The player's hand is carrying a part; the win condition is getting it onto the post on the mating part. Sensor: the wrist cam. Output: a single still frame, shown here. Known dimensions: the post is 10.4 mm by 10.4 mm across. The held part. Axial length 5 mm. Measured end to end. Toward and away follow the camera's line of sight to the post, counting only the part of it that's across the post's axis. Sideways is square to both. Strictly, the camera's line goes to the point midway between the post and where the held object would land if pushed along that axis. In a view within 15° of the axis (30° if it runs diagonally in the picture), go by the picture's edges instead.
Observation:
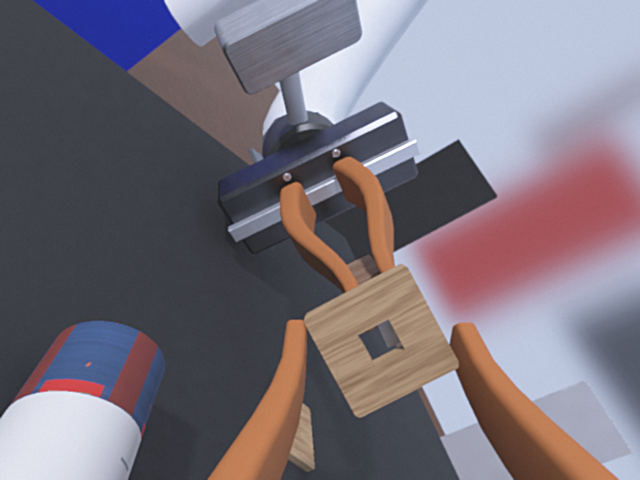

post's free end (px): (395, 327)
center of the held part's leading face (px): (379, 338)
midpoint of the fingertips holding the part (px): (378, 336)
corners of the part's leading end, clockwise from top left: (303, 314), (403, 261), (456, 361), (356, 412)
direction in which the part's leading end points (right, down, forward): [0.04, -0.06, 1.00]
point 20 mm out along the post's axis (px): (408, 348)
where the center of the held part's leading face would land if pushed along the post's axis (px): (378, 335)
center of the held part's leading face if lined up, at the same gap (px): (397, 329)

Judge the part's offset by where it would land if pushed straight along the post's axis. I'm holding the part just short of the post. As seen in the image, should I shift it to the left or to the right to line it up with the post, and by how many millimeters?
To the right, 6.4 mm

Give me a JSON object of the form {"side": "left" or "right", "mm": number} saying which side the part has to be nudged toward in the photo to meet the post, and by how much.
{"side": "right", "mm": 6.4}

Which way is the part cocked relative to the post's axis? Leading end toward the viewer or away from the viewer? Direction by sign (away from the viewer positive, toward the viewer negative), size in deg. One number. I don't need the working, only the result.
1.8

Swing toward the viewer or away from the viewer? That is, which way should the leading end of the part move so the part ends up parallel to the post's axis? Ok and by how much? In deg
1.8 degrees toward

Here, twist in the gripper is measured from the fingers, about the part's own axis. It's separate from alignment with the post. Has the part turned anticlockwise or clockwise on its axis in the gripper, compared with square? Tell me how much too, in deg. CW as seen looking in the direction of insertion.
29.3 degrees anticlockwise

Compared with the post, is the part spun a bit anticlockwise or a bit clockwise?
anticlockwise

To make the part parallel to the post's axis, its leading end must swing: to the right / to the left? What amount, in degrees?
1.0 degrees left
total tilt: 2.0 degrees
